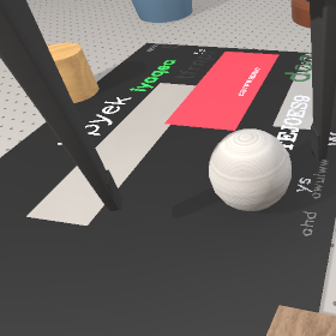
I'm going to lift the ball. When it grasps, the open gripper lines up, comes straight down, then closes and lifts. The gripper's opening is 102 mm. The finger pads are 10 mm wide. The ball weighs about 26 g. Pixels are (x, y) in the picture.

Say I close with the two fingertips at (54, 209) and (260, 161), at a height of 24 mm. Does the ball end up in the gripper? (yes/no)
no
